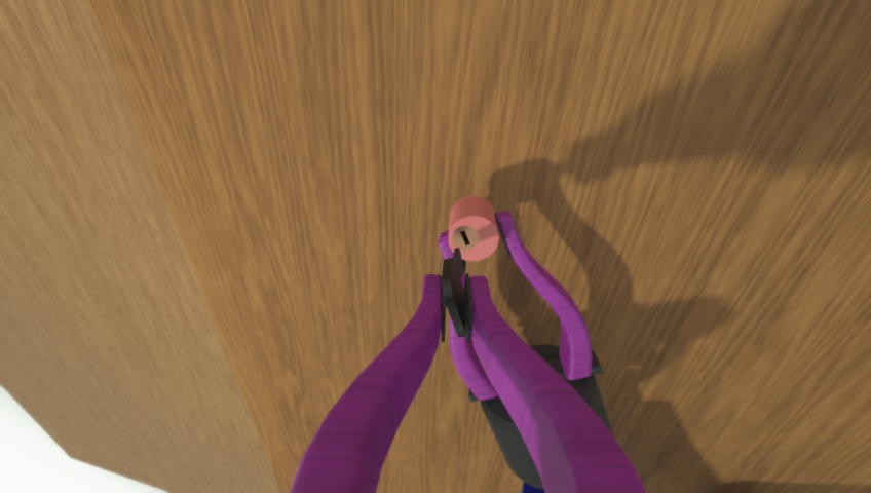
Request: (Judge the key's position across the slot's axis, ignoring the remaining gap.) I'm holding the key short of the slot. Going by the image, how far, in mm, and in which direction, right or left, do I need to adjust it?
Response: 3.9 mm, right

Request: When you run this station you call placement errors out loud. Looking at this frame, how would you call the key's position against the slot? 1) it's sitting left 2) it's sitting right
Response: 1

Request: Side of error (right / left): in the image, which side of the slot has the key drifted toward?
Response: Left

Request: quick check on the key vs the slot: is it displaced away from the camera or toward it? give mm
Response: away from the camera, 1.6 mm

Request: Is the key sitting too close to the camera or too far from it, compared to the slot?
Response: Too far

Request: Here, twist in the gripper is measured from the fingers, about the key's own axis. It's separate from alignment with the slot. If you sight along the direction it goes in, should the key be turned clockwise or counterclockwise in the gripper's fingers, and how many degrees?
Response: Clockwise, 19 degrees

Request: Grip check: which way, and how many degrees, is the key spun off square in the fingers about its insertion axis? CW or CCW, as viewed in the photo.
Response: CCW 19°

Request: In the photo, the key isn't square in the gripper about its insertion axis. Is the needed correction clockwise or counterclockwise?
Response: Clockwise
